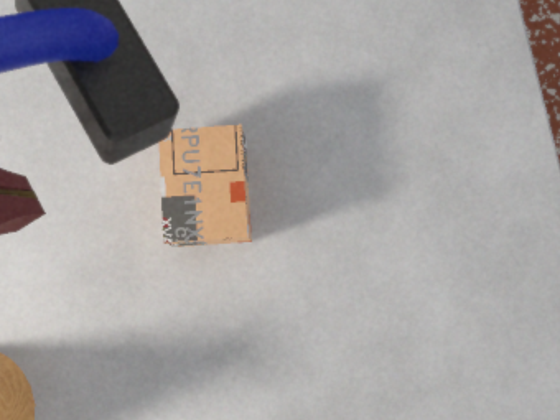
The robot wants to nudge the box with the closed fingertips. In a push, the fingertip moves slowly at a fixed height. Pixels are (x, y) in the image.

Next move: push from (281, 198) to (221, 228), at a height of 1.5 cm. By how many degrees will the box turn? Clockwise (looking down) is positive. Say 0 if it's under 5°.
44
